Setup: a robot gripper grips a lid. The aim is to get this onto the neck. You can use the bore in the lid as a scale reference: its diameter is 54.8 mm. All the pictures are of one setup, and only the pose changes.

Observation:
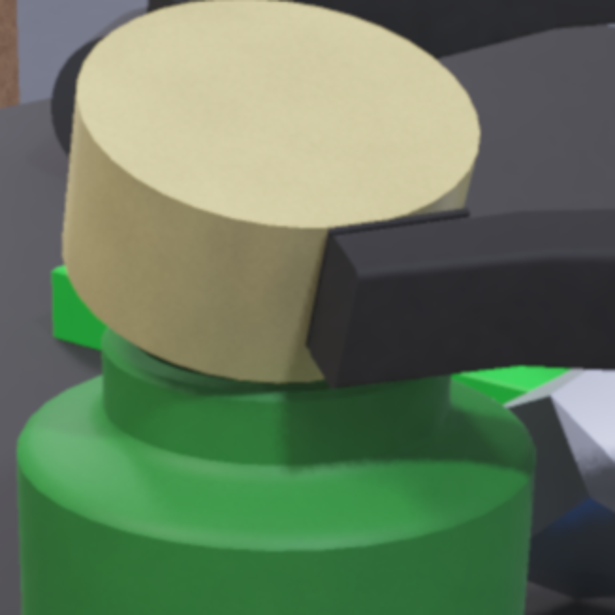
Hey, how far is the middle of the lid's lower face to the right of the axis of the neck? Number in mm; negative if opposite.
-3.9
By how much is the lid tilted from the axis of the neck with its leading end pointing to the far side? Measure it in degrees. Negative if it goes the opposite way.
19
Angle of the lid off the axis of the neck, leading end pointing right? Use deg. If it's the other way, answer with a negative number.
-7

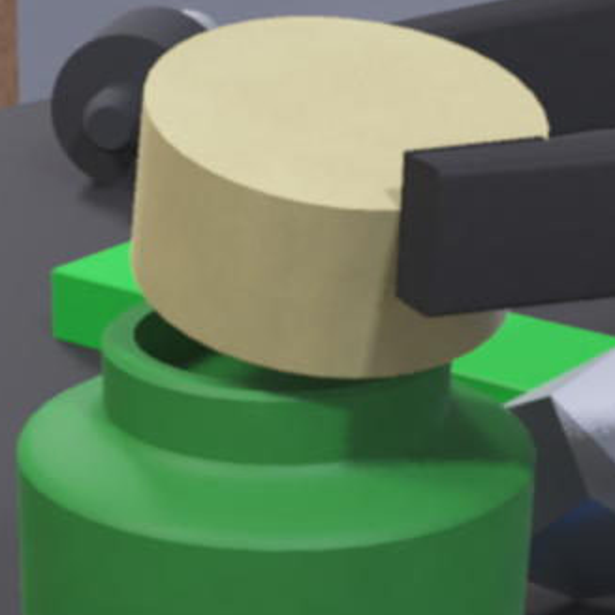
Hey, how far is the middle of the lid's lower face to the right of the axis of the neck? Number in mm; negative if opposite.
6.6
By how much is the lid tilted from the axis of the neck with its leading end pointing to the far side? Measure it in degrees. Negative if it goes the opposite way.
14
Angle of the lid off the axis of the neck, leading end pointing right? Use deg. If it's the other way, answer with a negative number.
-6

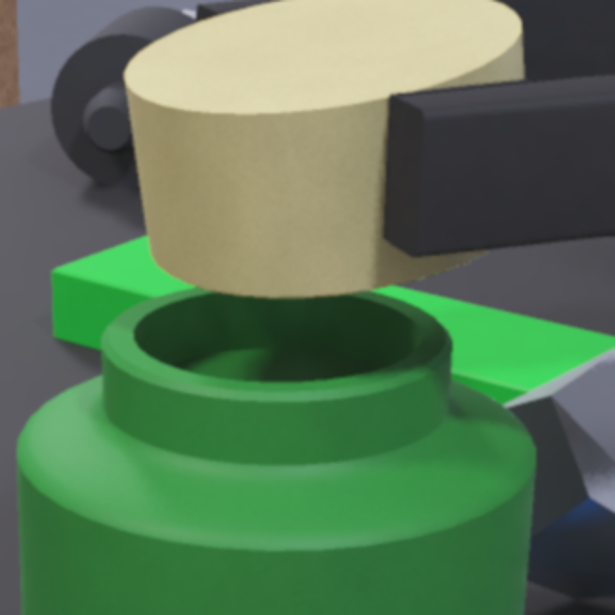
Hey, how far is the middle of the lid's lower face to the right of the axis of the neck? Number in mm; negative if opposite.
8.9
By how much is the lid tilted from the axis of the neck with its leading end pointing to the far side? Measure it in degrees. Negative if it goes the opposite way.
4
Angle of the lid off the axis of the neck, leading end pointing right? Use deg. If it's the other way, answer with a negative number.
7

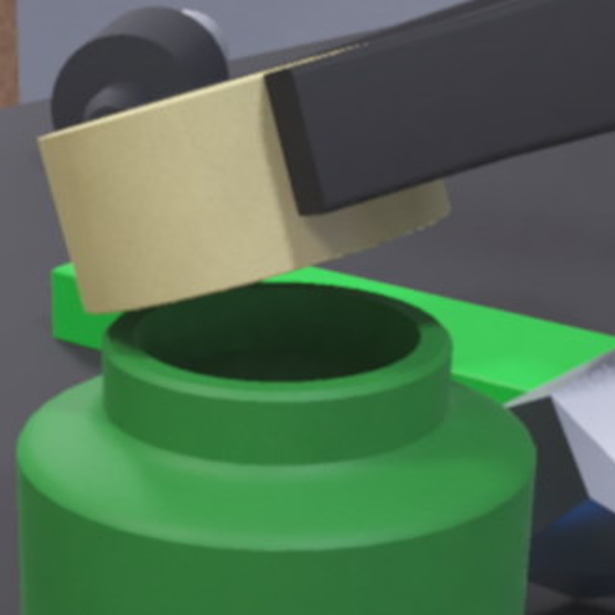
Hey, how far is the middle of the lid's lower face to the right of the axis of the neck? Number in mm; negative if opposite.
-1.9
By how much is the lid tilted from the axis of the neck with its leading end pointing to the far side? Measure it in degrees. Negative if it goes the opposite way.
-12
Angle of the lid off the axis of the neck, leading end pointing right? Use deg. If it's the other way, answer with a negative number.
16

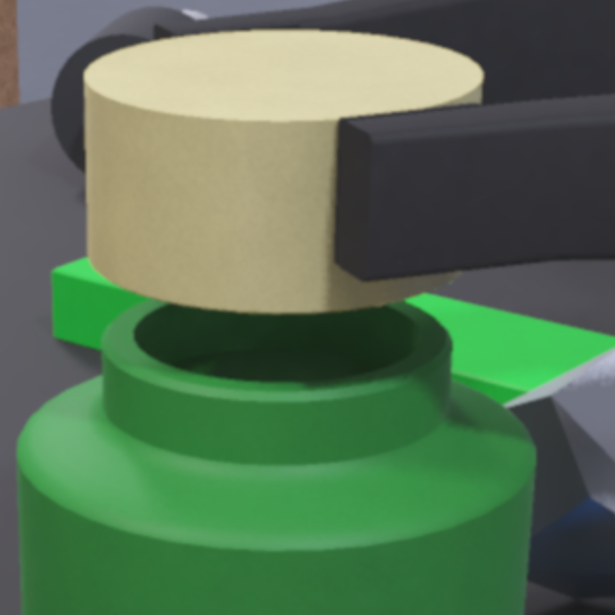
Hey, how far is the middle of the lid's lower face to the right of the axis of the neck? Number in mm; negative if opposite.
0.0
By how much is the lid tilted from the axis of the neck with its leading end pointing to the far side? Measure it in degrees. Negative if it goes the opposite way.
0
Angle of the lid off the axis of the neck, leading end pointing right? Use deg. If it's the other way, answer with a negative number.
0

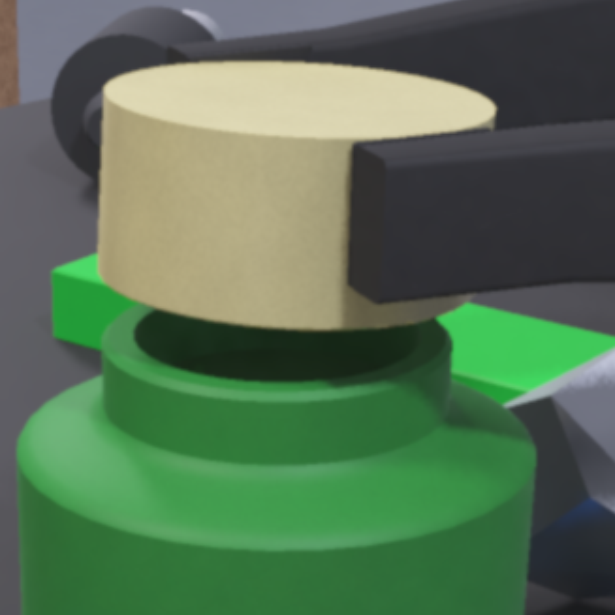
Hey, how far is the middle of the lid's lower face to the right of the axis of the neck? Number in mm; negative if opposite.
1.2
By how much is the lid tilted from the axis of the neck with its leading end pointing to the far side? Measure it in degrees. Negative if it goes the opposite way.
-3
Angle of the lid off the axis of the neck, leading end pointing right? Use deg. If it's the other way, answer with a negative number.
-3

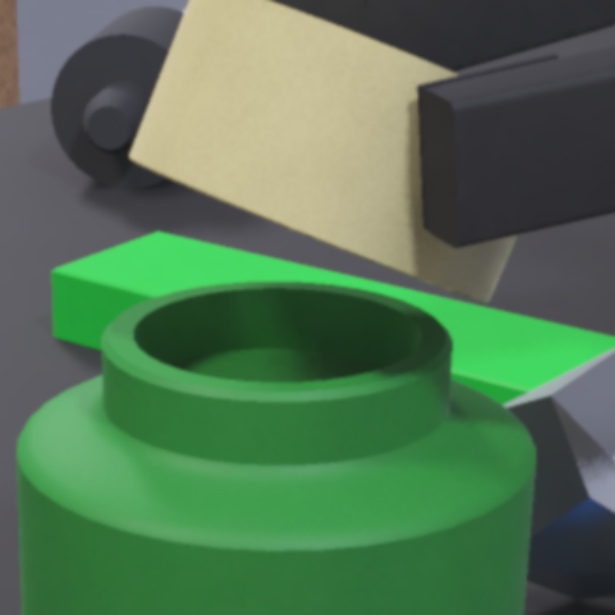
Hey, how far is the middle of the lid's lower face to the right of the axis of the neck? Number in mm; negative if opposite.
4.4
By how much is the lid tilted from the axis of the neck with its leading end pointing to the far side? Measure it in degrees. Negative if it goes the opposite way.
-15
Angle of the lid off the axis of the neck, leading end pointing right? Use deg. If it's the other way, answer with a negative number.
-21

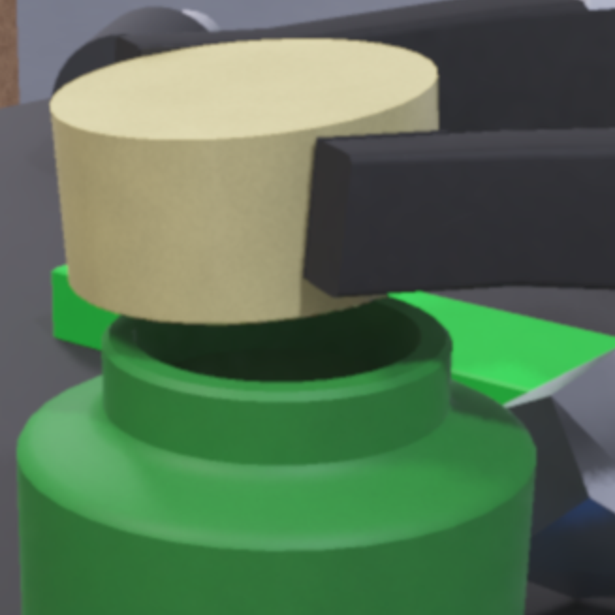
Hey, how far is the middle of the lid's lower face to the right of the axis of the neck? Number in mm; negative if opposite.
-3.8
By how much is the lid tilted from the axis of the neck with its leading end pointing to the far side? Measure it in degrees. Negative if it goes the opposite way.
1
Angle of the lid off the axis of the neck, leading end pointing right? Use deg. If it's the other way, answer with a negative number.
4
